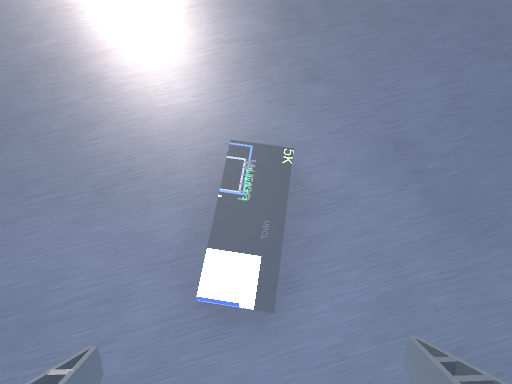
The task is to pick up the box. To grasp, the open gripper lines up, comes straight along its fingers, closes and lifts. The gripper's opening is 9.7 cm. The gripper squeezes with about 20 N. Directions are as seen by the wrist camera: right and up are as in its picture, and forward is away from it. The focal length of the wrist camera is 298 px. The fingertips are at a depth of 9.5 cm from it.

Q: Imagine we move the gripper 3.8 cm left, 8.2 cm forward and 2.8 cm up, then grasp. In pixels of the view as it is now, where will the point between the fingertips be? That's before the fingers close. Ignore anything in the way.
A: (190, 231)

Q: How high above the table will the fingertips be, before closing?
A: 2.2 cm

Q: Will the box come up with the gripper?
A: No.

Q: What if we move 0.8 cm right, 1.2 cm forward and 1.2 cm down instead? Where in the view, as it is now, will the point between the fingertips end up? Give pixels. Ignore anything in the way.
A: (277, 369)

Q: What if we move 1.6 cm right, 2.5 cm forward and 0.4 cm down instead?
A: (293, 331)

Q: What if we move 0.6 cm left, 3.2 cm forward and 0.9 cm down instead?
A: (241, 334)

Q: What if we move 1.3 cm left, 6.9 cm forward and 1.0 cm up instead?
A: (232, 267)
